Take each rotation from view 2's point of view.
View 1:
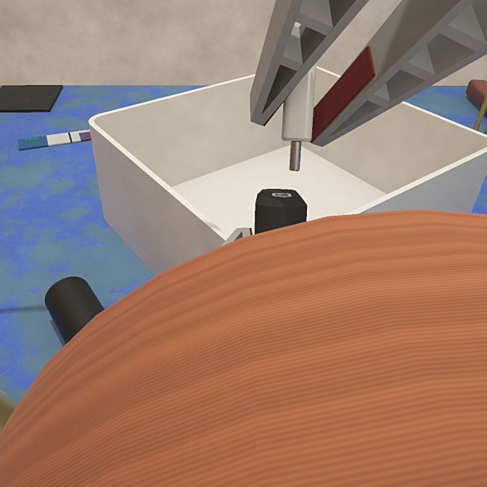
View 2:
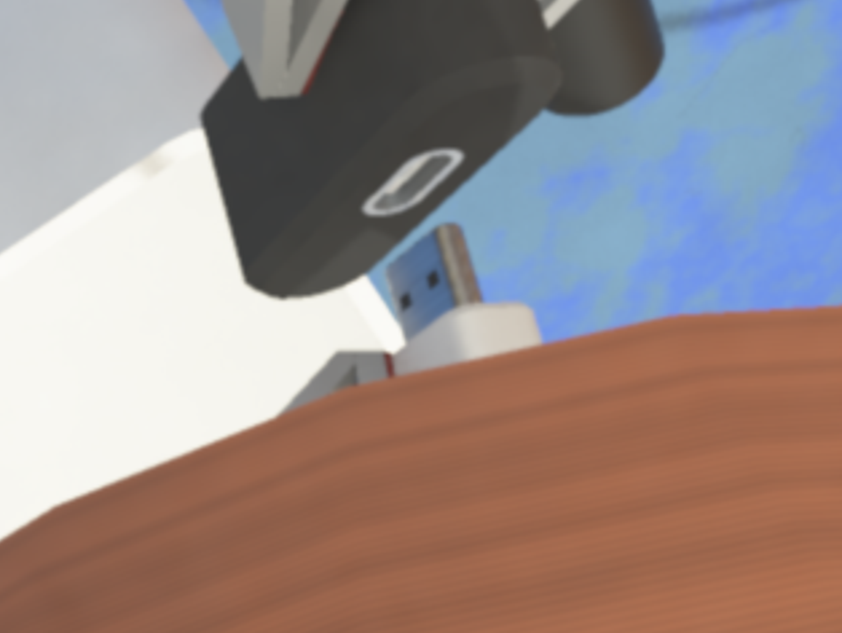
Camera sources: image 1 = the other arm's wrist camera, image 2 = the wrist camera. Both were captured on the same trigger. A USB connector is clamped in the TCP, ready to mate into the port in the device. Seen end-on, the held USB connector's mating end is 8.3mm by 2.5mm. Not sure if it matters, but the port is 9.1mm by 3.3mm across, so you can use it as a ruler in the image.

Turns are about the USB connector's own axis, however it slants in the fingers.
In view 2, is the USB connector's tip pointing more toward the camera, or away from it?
away

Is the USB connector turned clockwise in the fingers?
yes
